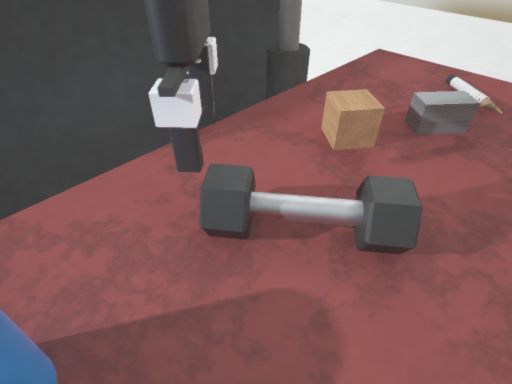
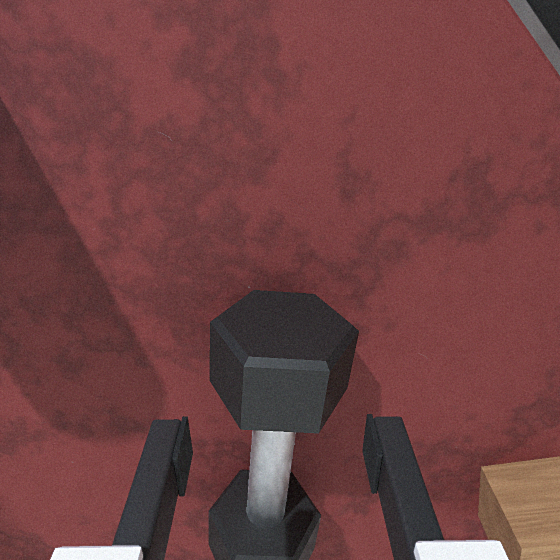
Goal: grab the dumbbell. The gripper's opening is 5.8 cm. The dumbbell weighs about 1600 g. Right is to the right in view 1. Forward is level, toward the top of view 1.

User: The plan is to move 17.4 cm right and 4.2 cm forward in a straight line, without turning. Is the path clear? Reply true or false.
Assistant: true
